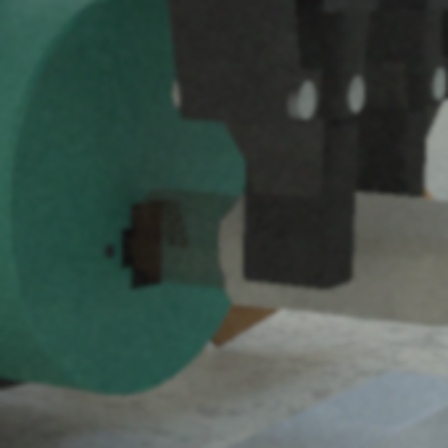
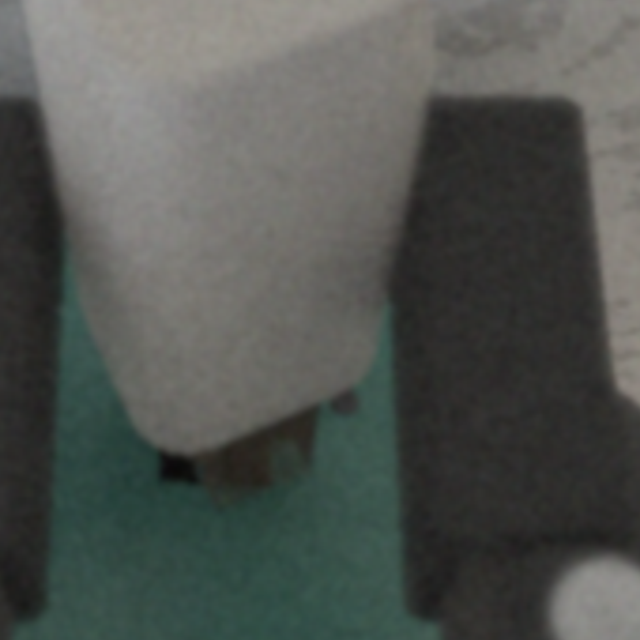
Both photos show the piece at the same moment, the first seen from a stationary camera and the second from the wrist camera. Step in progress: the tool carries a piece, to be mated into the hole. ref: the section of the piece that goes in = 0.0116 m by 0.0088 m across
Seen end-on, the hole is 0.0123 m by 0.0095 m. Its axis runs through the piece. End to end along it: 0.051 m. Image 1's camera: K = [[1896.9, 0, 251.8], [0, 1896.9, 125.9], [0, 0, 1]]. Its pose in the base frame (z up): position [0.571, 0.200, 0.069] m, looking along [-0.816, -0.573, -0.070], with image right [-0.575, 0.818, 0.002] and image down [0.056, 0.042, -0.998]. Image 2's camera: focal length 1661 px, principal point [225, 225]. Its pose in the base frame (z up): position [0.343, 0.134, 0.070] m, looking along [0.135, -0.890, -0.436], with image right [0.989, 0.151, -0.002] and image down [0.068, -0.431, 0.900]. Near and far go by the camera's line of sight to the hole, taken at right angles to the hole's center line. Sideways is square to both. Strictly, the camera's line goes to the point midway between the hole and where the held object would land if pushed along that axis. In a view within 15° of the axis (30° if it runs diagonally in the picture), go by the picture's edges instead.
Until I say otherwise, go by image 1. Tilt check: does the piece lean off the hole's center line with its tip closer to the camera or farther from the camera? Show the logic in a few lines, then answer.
Tip at [149, 233]
30 mm back along its center line: [340, 253]
If it were straight, that would be at [324, 250]
The difference has a component of 18.2 px farther from the camera
At about 3.95 px/mm, that's 18.2 / 3.95 = 4.6 mm
Its rear end leans asin(4.6 / 30) = 9° that way, so its tip points closer to the camera
Answer: closer
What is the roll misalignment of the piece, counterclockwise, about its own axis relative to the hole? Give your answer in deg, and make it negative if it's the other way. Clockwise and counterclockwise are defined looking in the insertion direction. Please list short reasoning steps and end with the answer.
Across its tip, its midline runs from [141, 199] to [156, 267]
Matched to the hole, that would run from [150, 193] to [148, 273]
So it's rolled about 25° counterclockwise
Answer: 25
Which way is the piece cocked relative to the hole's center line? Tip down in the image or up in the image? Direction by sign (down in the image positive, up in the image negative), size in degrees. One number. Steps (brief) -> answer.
Tip at [149, 233]
30 mm back along its center line: [340, 253]
If it were straight, that would be at [324, 250]
The difference has a component of 1.1 px down in the image
At about 7.39 px/mm, that's 1.1 / 7.39 = 0.1 mm
Its rear end leans asin(0.1 / 30) = 0° that way
Answer: 0
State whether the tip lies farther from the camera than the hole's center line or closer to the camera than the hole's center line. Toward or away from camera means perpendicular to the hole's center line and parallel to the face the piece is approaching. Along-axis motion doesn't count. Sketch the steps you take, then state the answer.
Image 1: tip at [149, 233], hole at [146, 244]
Image 2: tip at [226, 415], hole at [215, 395]
Let g be the gap along the axis, d the offset away from image 1's camera, and s the offset downward in image 1
s ≈ -1.6 mm
In image 1 it looks 0.2 mm out along the axis: 0.79 g + 0.61 d = 0.2
In image 2 it looks 1.2 mm across the axis (right is positive): -0.98 d - 0.21 s = 1.2
Solving: g = 0.9 mm, d = -0.9 mm
Answer: closer
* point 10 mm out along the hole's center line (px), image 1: [202, 250]
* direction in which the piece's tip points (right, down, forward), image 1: [-0.90, -0.06, 0.44]
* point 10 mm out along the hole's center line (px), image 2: [239, 339]
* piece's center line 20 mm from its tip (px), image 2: [226, 282]
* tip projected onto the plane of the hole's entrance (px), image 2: [223, 420]
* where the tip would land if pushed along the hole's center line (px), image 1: [143, 233]
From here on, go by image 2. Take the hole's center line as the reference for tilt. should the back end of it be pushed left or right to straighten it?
right
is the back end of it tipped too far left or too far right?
left
